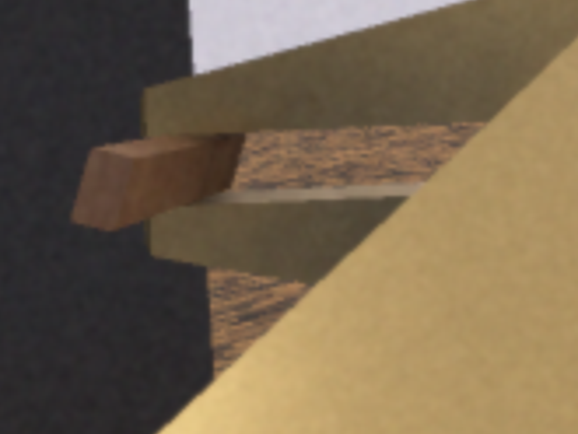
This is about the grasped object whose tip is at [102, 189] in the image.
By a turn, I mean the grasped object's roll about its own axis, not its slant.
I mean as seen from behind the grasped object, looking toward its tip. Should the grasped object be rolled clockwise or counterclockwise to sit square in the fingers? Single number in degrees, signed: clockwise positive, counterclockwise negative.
18
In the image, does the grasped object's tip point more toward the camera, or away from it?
toward
